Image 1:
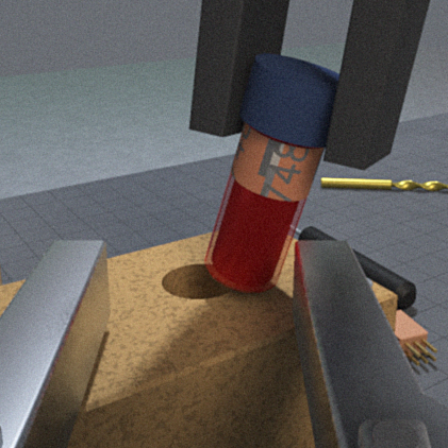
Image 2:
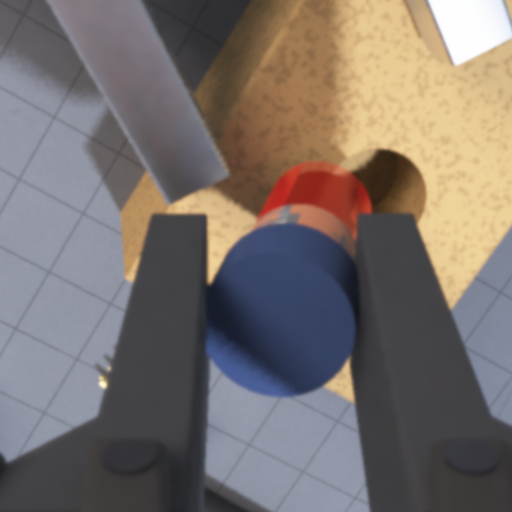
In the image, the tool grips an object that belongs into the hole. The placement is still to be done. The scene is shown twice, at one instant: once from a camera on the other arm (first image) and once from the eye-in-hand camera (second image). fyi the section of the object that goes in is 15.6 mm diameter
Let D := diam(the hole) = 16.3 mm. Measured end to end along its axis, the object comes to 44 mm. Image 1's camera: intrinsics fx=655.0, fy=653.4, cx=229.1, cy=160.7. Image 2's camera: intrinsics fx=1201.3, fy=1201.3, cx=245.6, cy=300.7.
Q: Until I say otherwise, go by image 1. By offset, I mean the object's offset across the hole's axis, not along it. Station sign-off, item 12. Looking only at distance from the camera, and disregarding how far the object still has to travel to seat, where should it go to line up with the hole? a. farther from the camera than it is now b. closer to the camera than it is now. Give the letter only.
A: a

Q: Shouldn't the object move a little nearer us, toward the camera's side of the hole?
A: No

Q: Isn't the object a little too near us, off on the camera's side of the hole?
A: Yes

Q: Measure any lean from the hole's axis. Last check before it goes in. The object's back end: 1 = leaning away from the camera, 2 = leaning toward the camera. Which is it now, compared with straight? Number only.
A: 2

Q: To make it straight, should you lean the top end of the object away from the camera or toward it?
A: away

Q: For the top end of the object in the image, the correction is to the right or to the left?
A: left

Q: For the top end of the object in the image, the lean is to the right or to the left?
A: right

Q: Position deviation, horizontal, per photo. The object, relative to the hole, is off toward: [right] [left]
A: Right

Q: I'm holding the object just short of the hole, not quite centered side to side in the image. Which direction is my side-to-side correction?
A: Leftward.
